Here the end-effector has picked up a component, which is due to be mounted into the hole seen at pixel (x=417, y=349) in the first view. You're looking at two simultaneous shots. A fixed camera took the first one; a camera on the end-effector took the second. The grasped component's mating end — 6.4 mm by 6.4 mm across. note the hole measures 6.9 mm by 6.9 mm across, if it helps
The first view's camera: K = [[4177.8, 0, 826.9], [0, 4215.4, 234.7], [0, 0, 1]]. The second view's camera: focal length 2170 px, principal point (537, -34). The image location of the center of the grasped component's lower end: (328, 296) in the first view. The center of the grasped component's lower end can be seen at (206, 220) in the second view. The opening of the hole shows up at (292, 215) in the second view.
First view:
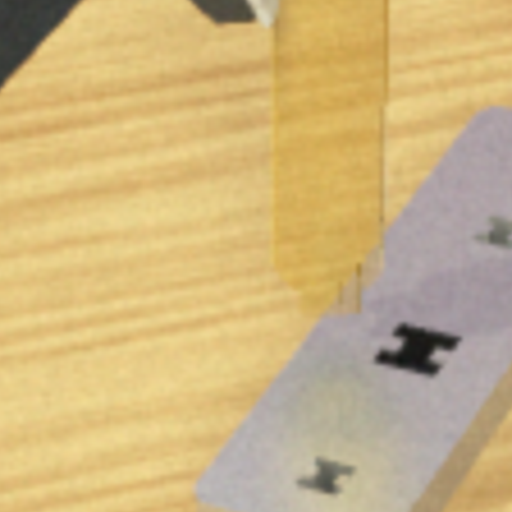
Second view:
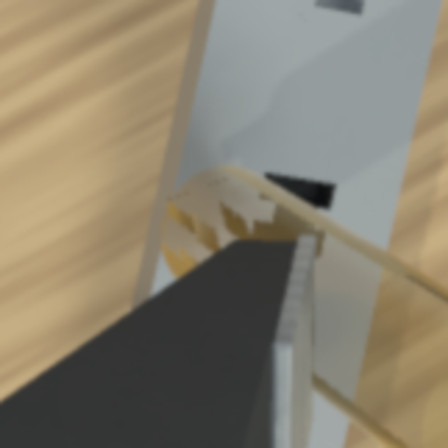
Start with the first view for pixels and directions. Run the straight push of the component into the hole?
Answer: No. Tilt the component's tail end 3.3° left and 2.0° away from the camera, pivoting on its tip. Roll it 27.4° clockwise, as seen from its tail end. Shift the component 9.0 mm right and 3.6 mm towards the camera. Then slide it straight in.
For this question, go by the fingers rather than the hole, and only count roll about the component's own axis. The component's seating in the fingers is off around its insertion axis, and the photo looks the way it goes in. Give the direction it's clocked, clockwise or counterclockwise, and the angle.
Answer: counterclockwise, 15.3°
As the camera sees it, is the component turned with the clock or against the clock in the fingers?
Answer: against
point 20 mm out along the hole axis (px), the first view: (409, 195)
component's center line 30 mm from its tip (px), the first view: (330, 65)
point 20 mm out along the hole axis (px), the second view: (359, 261)
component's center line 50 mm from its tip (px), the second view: (428, 374)
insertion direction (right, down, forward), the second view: [-0.39, -0.10, 0.92]
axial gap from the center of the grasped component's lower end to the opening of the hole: 4.9 mm
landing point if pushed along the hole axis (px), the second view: (193, 209)
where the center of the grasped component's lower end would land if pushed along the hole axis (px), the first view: (330, 334)
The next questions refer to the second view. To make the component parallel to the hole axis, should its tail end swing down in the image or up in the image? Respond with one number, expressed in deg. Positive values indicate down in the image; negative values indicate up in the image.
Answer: -1.2
